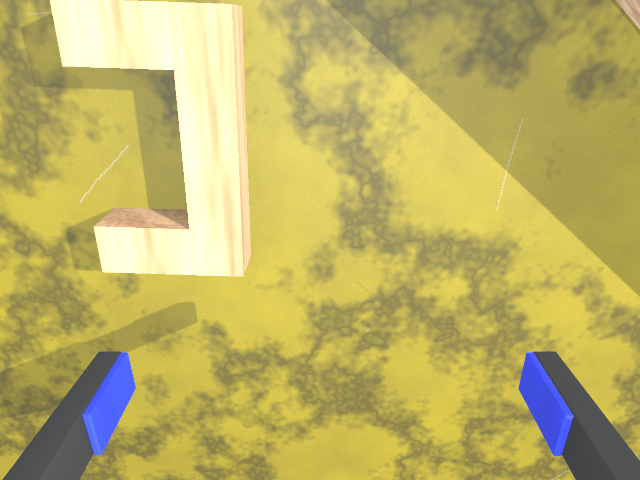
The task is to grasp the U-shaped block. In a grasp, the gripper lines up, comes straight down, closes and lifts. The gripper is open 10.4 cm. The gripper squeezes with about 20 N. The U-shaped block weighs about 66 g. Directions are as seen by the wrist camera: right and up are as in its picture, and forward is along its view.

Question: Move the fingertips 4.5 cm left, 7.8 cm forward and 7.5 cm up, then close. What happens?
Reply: It's held firmly, and lifts cleanly.

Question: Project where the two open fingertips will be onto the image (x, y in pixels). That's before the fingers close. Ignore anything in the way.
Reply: (103, 149) and (340, 147)

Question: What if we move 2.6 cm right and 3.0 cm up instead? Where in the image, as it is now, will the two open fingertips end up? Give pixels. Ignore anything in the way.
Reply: (228, 256) and (618, 255)

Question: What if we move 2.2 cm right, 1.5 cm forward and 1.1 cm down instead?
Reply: (224, 393) and (572, 393)
